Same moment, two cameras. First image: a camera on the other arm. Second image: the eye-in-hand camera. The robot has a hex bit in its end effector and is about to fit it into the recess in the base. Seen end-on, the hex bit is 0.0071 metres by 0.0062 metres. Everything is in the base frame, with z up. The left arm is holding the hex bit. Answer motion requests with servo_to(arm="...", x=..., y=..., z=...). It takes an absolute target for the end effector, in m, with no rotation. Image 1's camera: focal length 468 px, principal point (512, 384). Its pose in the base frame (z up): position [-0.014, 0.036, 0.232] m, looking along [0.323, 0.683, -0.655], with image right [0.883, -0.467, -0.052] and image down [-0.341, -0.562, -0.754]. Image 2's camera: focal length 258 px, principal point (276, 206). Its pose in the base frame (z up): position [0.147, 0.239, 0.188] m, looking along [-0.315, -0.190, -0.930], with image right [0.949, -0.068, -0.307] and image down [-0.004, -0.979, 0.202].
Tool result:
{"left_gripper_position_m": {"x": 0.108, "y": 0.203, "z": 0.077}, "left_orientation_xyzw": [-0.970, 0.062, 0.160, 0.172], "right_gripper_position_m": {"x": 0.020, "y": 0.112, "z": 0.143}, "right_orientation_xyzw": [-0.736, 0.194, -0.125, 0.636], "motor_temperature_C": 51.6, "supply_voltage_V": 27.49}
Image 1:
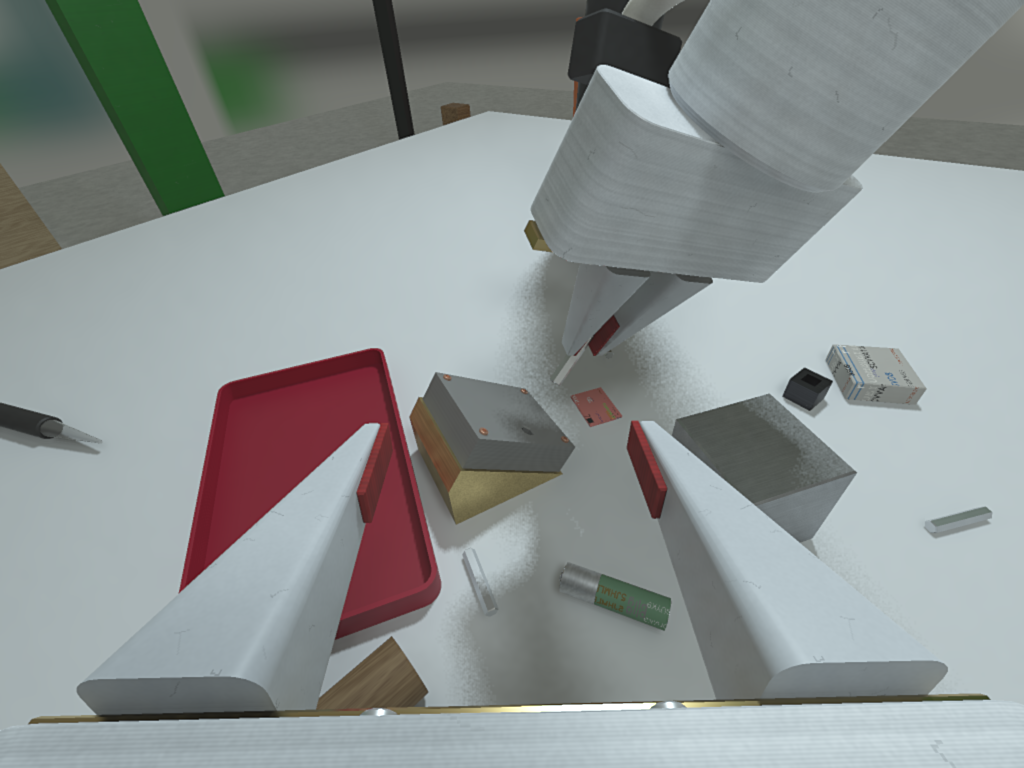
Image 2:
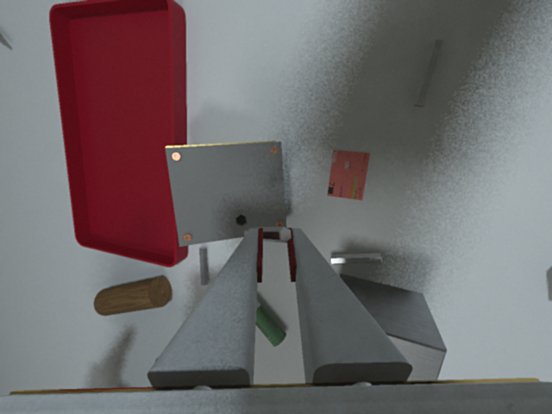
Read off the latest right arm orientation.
[-0.736, 0.194, -0.125, 0.636]
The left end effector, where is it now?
{"x": 0.108, "y": 0.203, "z": 0.077}
